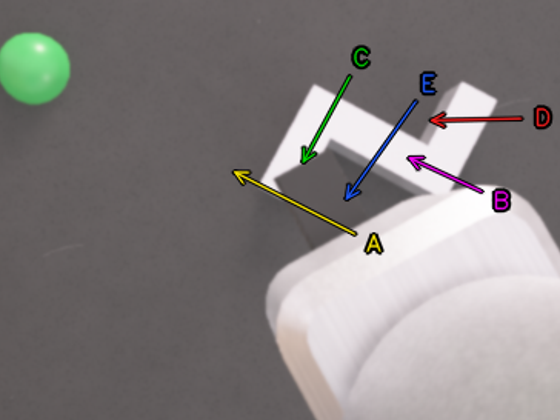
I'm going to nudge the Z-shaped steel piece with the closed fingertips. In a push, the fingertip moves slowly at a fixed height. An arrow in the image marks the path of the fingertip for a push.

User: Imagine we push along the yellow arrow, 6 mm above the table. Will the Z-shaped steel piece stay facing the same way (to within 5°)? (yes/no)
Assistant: no

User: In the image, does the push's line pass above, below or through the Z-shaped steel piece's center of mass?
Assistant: Below it

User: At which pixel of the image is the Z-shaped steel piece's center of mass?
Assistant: (373, 145)

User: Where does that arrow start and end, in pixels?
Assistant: From (354, 234) to (235, 172)
